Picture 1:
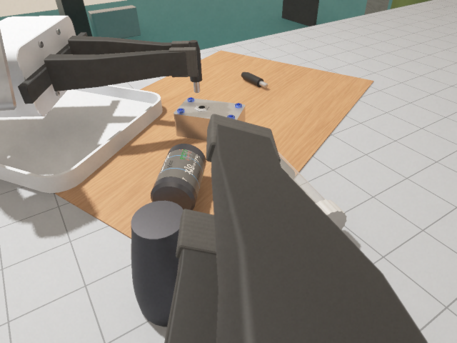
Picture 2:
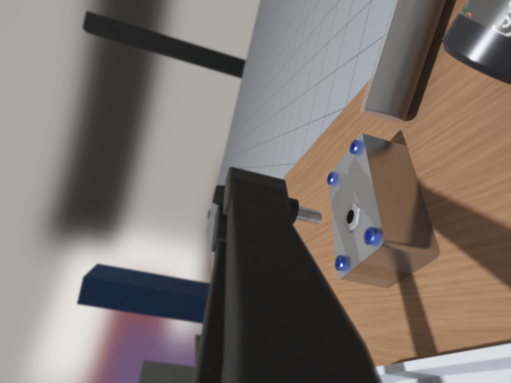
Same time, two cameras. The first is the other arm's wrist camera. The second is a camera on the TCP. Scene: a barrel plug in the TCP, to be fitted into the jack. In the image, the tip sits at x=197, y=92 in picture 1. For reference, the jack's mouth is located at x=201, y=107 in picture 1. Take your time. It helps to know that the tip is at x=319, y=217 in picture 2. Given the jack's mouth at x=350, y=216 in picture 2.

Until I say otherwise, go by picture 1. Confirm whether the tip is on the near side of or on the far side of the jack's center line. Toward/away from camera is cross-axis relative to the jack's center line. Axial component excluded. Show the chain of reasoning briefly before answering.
Picture 1: tip at x=197, y=92, jack at x=201, y=107
Picture 2: tip at x=319, y=217, jack at x=350, y=216
Let g be the gap along the axis, d the offset away from picture 1's camera, and s the offset to the right in picture 1
s ≈ -3.0 mm
In picture 1 it looks 13.1 mm out along the axis: 0.9 g + 0.44 d = 13.1
In picture 2 it looks 3.2 mm across the axis (down is positive): 0.88 d - 0.47 s = 3.2
Solving: g = 13.6 mm, d = 2.0 mm
Answer: far side
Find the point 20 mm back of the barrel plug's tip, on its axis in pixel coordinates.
x=195, y=69
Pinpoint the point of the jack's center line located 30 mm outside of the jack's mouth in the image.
x=199, y=74
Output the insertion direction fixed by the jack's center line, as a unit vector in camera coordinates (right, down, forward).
[0.02, 0.80, 0.61]
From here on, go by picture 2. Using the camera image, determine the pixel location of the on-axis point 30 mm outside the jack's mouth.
x=281, y=200
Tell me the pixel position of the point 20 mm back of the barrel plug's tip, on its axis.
x=272, y=207
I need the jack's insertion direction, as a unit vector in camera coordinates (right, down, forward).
[0.96, 0.22, 0.19]
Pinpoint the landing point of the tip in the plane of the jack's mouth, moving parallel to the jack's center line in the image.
x=350, y=224
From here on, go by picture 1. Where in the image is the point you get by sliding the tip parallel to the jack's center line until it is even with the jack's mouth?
x=198, y=106
